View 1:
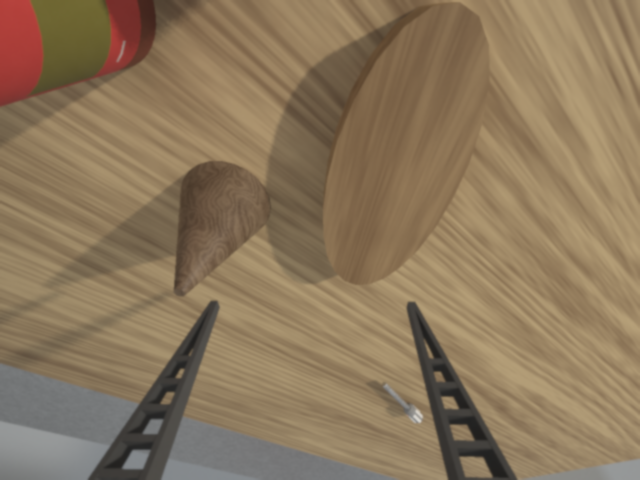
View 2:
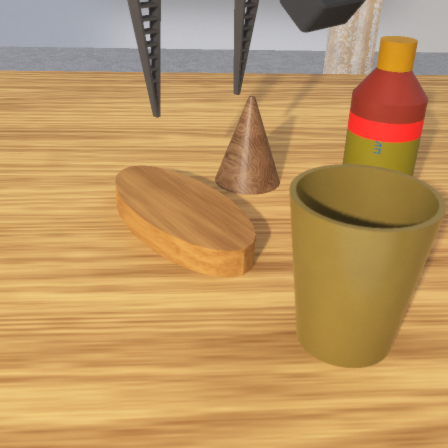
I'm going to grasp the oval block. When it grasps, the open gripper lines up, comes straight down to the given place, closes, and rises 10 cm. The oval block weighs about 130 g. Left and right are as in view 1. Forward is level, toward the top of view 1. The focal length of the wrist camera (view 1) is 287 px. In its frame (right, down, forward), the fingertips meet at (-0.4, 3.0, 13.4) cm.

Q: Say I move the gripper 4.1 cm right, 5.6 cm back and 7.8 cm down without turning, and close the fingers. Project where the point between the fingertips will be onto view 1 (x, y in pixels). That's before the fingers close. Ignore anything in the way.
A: (368, 271)

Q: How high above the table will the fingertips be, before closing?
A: 0.9 cm

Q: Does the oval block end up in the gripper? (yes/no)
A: no
